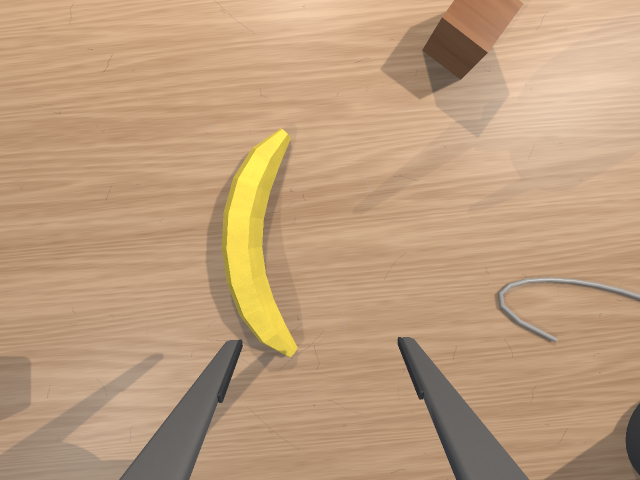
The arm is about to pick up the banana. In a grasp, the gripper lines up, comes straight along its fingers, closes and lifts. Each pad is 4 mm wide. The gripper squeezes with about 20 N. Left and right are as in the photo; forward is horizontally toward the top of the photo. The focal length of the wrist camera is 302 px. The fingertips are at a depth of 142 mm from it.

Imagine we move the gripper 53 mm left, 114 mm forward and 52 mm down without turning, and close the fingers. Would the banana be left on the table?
Yes.
